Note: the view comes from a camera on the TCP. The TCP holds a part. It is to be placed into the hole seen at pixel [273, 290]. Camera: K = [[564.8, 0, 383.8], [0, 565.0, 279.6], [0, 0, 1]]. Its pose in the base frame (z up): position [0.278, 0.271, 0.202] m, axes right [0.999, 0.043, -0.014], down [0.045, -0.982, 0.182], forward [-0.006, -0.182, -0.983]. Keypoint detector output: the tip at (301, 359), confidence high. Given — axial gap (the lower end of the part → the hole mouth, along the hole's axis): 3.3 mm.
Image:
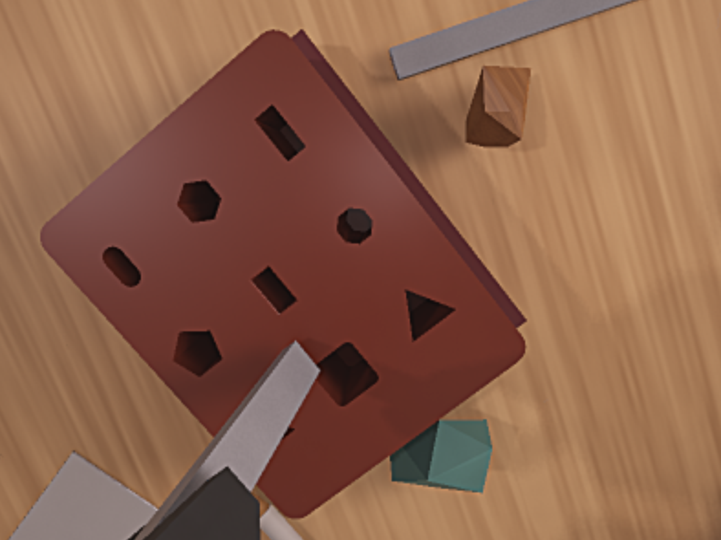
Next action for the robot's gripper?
Swing the part's tail end 7.0° right and 5.6° up in the image, pivoting on its tip. Shift the part 7.5 mm left and 17.9 mm up in the image. Then push it straight in.
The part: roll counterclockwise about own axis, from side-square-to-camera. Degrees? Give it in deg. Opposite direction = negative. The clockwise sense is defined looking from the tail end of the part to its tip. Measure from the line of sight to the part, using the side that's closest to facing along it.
-19.4
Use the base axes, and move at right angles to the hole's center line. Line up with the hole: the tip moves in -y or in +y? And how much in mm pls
+y, 17.6 mm
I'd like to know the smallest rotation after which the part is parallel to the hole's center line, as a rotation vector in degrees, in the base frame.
[-6, 7, 0]
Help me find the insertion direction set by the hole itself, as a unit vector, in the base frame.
[0.00, 0.00, -1.00]
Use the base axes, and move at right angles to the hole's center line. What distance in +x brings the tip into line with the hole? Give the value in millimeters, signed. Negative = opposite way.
-8.2
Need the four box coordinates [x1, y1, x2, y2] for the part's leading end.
[286, 342, 317, 376]
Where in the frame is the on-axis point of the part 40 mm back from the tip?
(246, 442)
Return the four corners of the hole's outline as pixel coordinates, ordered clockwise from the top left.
(250, 280), (268, 266), (296, 300), (279, 314)
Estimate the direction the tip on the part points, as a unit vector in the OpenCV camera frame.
[0.14, -0.28, 0.95]
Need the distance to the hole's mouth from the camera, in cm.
15.2 cm
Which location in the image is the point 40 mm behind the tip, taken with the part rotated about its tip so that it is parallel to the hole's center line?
(269, 425)
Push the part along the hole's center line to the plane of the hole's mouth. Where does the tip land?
(303, 355)
